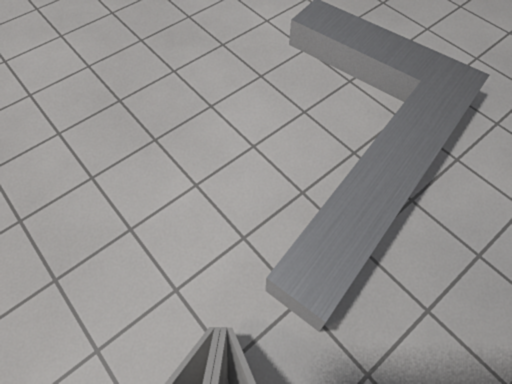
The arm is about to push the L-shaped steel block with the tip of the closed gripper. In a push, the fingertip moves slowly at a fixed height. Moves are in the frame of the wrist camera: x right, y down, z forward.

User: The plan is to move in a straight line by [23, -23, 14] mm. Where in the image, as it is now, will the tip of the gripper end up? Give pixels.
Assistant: [297, 263]

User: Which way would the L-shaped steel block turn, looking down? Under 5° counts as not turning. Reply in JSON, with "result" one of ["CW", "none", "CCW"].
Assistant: {"result": "none"}
